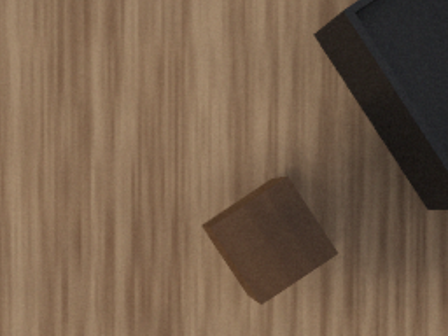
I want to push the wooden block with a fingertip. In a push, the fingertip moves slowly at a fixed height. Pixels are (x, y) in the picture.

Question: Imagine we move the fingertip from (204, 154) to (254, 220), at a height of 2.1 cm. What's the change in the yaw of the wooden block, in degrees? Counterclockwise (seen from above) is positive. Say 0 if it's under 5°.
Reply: 0
